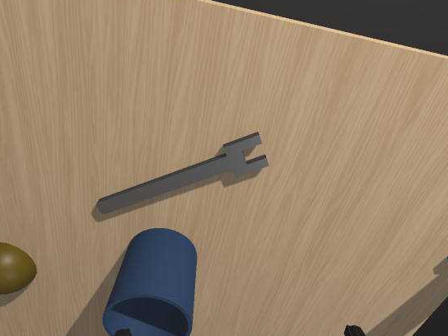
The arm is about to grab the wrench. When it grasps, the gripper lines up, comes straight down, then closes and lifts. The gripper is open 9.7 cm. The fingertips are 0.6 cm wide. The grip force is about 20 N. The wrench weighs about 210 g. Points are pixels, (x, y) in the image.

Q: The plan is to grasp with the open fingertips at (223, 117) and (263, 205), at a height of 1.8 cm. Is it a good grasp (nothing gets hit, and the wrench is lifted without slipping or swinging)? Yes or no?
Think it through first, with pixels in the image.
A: Way in: clear.
Between the pads: nothing. They close 1.0 cm short of it.
Answer: No
